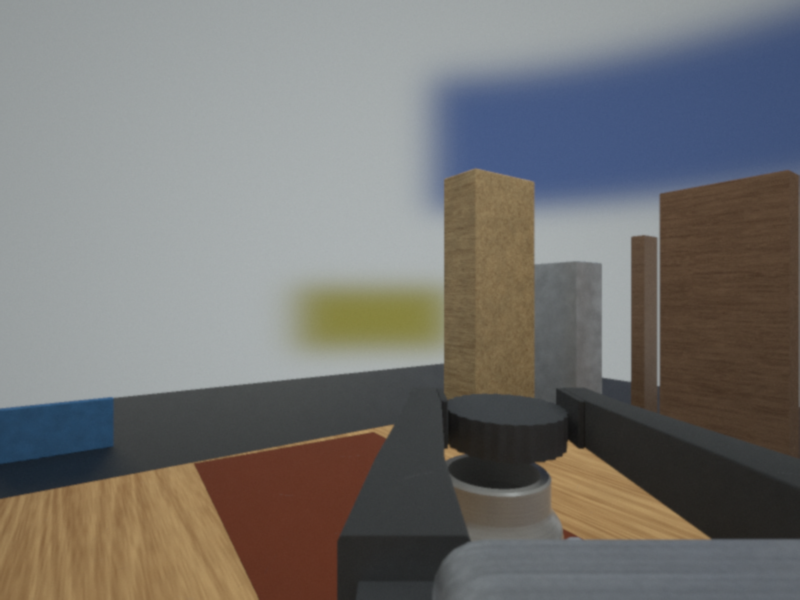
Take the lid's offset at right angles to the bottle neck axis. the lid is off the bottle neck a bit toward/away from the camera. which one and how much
away, 5.2 mm
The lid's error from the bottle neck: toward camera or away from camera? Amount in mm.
Away from camera, 5.2 mm.
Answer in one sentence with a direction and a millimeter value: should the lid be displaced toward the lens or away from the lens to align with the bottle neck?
It should be displaced 5.2 mm toward the lens.
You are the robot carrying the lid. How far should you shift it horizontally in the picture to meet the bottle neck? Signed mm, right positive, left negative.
-3.6 mm
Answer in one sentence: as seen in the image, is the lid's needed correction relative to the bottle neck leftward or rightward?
Its needed correction is leftward.
